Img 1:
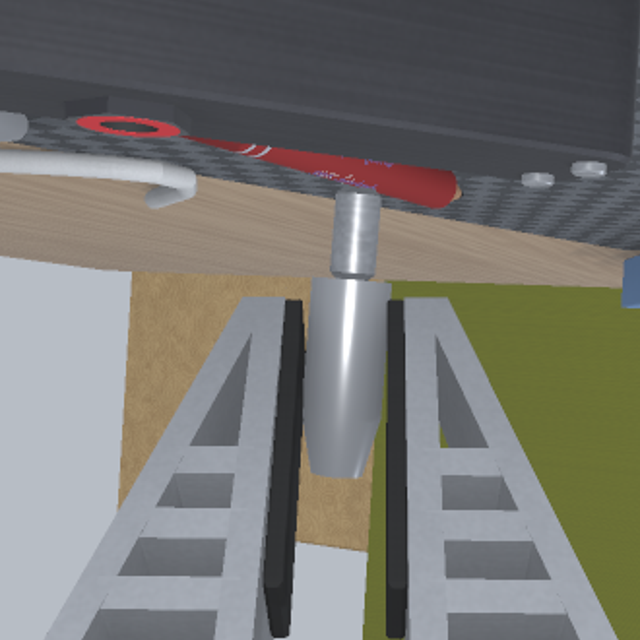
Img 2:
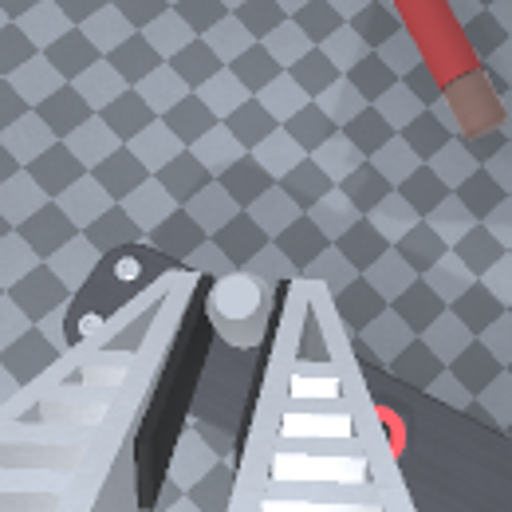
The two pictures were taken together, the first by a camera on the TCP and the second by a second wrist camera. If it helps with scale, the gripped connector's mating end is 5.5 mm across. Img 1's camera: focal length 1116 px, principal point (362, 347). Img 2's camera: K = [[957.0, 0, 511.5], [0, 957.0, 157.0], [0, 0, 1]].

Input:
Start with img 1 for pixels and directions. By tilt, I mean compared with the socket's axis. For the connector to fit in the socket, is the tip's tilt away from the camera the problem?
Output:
No

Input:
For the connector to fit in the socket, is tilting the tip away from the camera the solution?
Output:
Yes

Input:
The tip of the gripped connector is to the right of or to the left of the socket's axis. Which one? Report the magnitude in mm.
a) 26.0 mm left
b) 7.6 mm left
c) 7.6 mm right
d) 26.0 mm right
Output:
d

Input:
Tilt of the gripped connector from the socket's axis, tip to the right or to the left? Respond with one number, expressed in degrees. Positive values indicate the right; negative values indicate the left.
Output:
0.8

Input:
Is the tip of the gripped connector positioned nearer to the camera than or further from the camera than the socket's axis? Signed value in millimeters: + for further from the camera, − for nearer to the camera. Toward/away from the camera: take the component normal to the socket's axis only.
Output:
14.8

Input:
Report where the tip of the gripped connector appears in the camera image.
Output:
(359, 188)

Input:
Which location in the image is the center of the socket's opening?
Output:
(129, 126)

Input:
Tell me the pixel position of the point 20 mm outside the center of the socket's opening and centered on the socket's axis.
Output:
(117, 317)

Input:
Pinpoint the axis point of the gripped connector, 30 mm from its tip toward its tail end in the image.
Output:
(339, 435)

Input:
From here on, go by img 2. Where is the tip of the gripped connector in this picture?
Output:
(249, 326)

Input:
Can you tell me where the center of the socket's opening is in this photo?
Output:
(375, 437)

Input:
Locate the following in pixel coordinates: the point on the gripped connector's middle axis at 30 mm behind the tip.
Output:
(239, 301)

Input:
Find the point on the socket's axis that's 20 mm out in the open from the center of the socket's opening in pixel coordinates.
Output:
(381, 441)

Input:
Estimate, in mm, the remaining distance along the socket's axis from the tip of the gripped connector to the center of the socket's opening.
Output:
2.5 mm

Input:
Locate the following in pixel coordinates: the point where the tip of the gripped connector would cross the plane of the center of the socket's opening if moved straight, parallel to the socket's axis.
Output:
(250, 327)

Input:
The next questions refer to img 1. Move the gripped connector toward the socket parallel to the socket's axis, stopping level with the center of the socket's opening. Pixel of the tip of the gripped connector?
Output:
(360, 167)
